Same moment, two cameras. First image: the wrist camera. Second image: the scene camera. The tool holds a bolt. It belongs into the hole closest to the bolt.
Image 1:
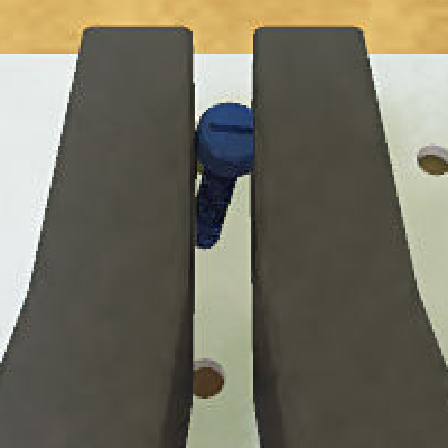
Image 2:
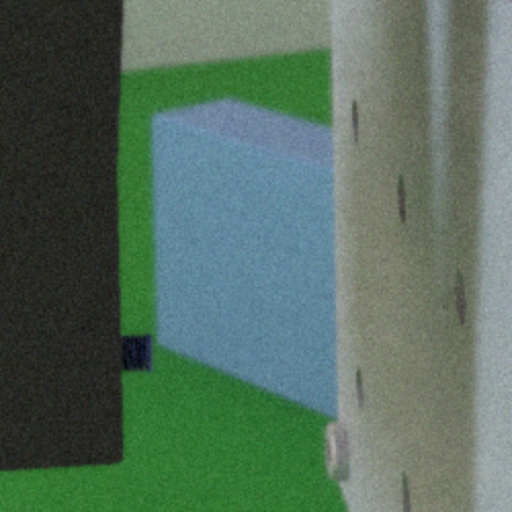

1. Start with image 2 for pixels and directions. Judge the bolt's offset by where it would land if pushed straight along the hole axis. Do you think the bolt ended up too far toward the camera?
No
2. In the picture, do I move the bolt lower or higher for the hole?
Move it higher in the picture.
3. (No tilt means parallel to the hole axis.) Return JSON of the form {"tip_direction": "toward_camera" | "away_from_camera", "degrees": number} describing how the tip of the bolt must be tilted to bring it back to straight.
{"tip_direction": "away_from_camera", "degrees": 9}
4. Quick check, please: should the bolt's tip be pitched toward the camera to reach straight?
No
